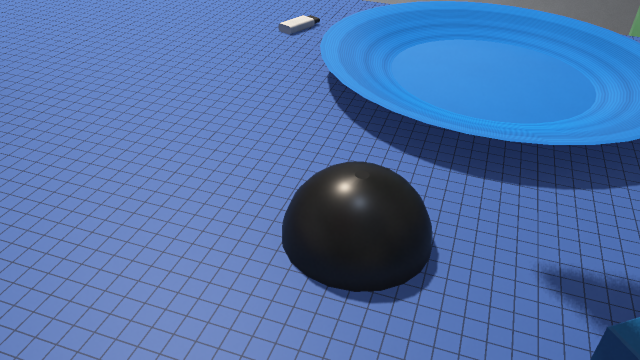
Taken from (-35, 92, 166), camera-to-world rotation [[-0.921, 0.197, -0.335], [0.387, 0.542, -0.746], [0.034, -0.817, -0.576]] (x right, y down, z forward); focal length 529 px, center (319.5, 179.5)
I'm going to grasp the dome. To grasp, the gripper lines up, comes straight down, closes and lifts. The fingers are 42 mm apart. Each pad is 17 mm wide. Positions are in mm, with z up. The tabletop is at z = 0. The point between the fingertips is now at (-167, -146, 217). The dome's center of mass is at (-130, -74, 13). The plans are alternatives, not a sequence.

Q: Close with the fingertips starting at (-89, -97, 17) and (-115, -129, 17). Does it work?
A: No

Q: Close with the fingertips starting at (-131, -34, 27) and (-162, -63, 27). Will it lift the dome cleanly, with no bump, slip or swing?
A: No.
